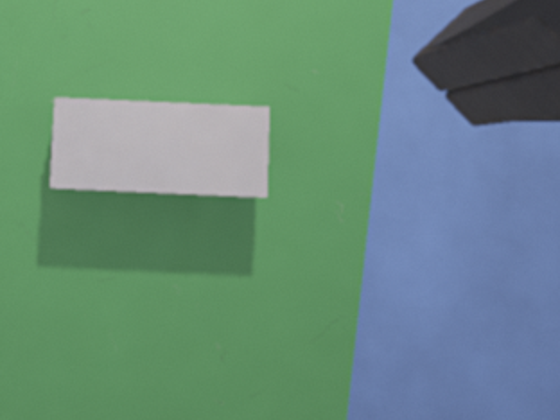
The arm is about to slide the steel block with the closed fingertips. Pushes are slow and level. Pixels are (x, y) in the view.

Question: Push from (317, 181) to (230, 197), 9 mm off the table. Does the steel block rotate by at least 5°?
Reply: Yes.
